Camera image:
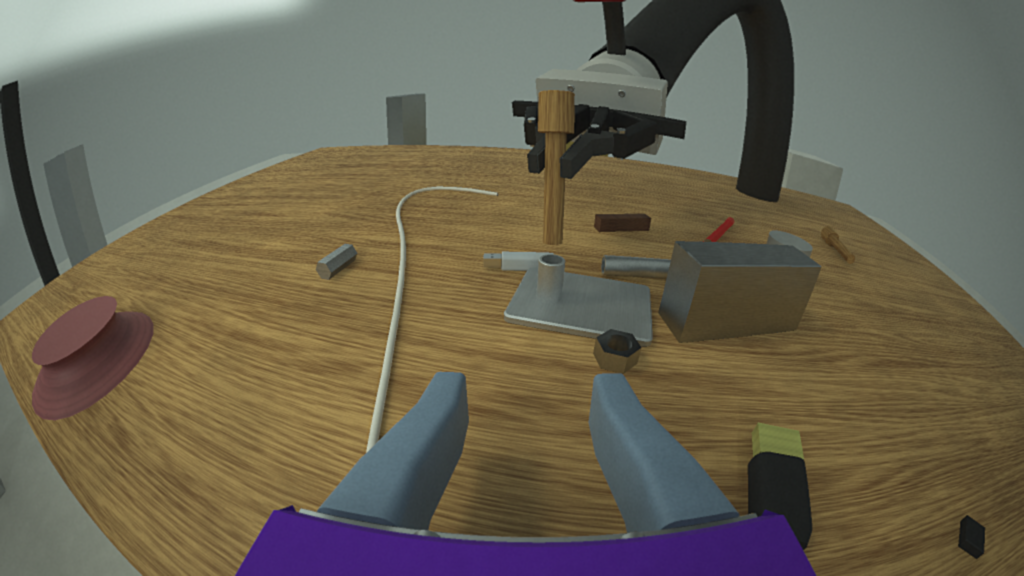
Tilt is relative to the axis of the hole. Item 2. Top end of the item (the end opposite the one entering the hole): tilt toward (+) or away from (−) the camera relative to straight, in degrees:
-10°

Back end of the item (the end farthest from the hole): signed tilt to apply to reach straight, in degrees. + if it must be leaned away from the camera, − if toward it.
-10°

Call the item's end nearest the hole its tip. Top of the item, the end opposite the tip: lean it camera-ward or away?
Camera-ward

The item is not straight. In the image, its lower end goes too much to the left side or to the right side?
right

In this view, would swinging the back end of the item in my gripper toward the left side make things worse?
Yes

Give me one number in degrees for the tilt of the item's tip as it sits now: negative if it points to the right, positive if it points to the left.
-2°
